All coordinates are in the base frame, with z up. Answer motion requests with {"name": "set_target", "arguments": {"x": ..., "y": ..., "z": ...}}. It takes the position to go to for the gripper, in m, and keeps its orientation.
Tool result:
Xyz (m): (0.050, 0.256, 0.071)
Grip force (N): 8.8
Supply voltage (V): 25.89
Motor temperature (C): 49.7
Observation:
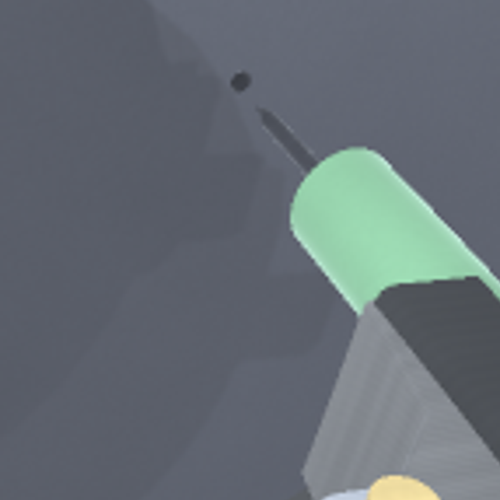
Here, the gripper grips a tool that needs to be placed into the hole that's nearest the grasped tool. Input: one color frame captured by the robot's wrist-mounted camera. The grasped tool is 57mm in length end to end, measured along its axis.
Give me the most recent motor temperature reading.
49.7 C
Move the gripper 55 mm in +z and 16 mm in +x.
{"name": "set_target", "arguments": {"x": 0.066, "y": 0.256, "z": 0.126}}
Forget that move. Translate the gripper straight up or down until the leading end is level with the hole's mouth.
{"name": "set_target", "arguments": {"x": 0.050, "y": 0.256, "z": 0.067}}
